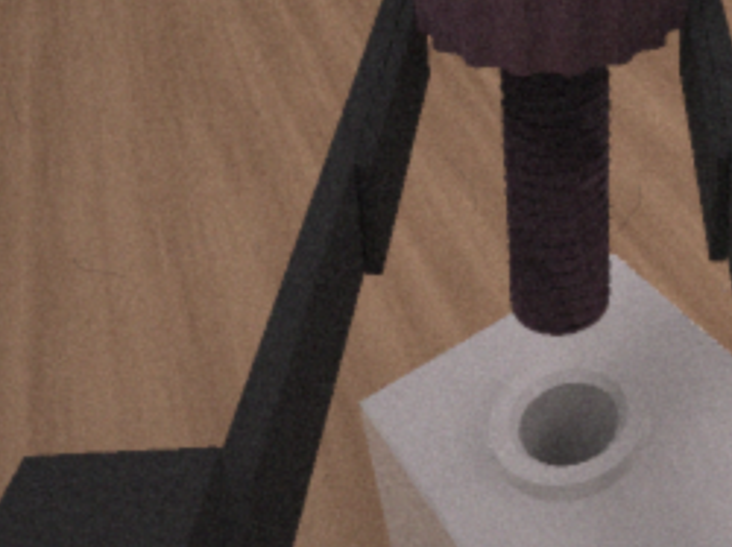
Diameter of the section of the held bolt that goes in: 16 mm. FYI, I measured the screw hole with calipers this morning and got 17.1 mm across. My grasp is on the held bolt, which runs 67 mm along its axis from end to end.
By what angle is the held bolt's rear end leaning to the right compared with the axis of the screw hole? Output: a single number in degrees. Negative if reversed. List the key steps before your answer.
Leading end at (560, 301)
50 mm back along its center line: (553, 18)
If it were straight, that would be at (522, 21)
The difference has a component of 31.6 px to the right
At about 7.16 px/mm, that's 31.6 / 7.16 = 4.4 mm
Its rear end leans asin(4.4 / 50) = 5° that way, so its leading end points to the left
So: 5
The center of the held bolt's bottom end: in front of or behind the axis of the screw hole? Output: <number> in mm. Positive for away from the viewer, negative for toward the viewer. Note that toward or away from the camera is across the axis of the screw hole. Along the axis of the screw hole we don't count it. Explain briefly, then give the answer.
Leading end at (560, 301), screw hole at (568, 415)
Gap along the axis ≈ 27.9 mm
Pushed straight in, it lands at (578, 434)
Its miss has a component of 20.7 px toward the viewer
Scale that way ≈ 4.85 px/mm
Offset = 20.7 / 4.85 = 4.3 mm
So: -4.3
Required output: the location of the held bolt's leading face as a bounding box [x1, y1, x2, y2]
[514, 269, 606, 335]
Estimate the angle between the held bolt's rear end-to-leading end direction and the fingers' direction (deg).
90
